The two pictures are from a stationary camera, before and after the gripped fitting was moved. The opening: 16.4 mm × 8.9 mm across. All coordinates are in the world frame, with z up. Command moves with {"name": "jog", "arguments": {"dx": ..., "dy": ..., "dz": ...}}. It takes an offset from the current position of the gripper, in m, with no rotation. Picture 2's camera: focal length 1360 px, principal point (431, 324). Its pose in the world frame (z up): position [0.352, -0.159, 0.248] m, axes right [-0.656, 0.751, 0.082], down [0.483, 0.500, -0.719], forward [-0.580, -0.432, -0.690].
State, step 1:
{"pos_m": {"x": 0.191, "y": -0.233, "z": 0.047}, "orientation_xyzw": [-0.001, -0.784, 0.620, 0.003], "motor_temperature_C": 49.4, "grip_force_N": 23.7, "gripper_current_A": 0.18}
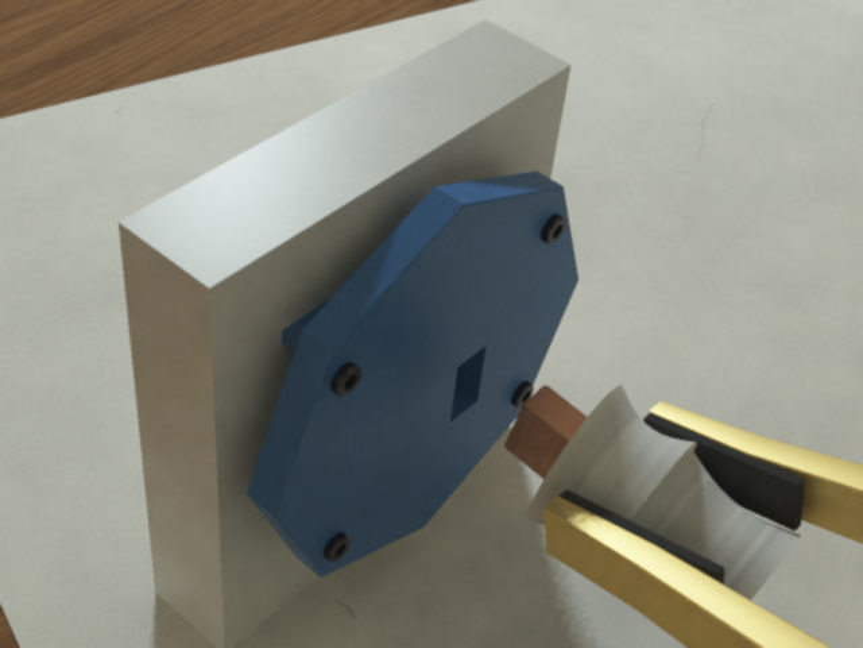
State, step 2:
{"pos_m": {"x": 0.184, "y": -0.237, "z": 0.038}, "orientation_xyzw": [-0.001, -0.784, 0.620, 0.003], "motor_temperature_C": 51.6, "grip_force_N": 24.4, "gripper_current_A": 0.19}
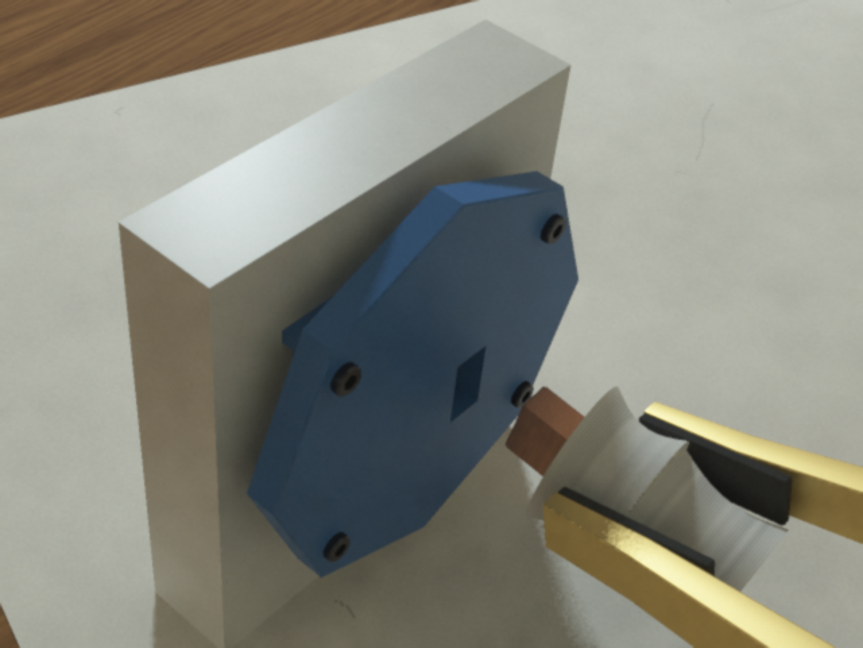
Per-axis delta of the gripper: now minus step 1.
{"x": -0.007, "y": -0.004, "z": -0.009}

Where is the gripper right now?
{"x": 0.184, "y": -0.237, "z": 0.038}
